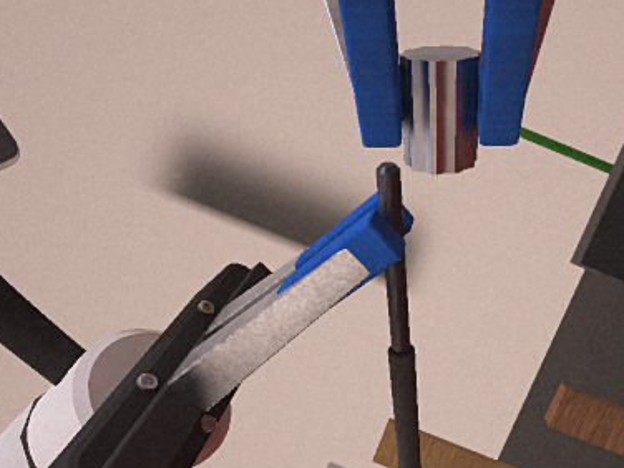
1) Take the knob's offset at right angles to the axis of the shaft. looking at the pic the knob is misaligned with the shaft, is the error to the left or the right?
to the right

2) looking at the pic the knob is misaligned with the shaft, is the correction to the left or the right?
to the left

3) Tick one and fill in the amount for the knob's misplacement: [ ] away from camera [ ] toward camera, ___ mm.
Toward camera, 2 mm
